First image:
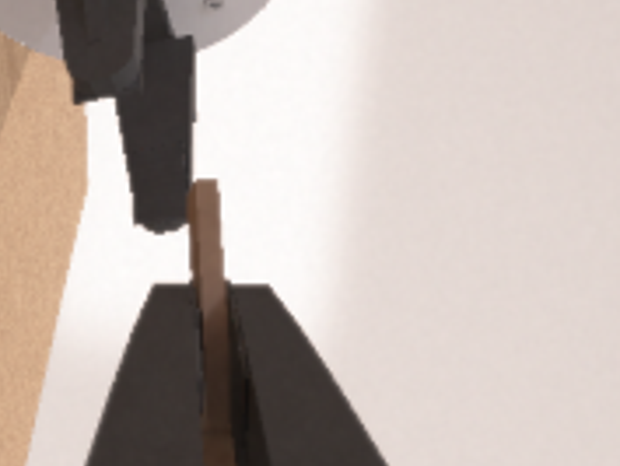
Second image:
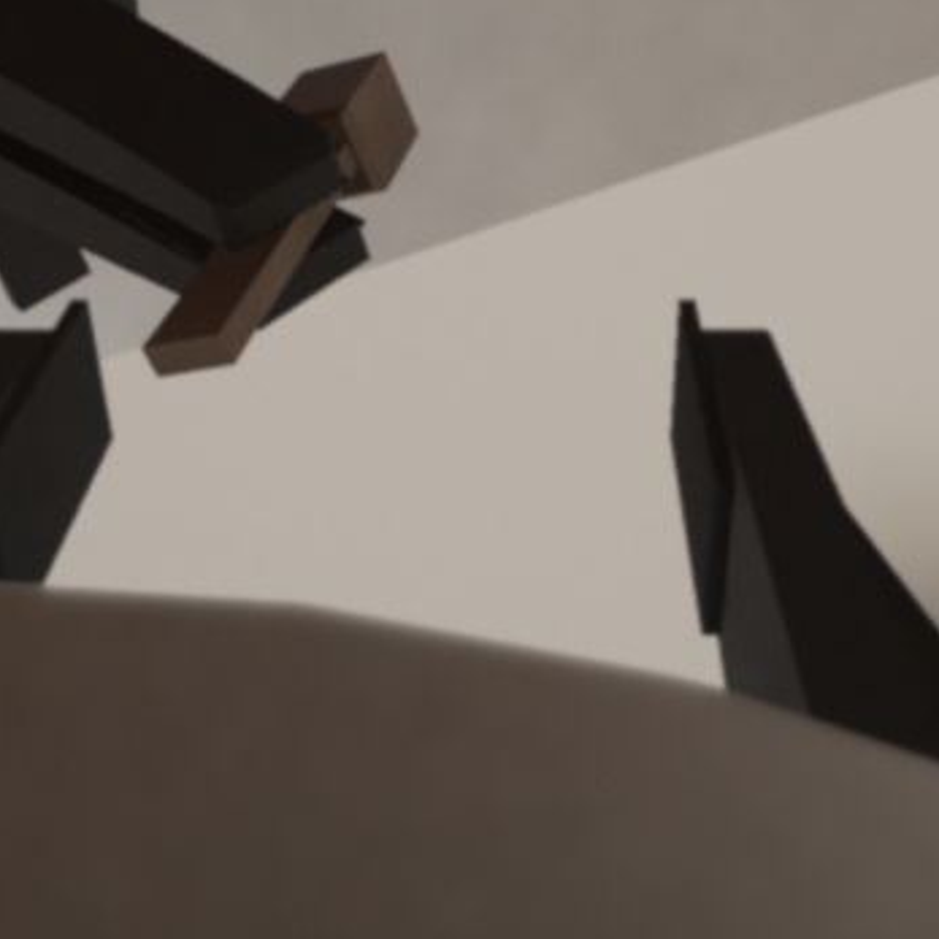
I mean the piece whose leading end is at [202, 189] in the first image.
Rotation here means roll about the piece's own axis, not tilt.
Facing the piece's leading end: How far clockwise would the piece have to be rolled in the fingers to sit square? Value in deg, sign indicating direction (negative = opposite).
8
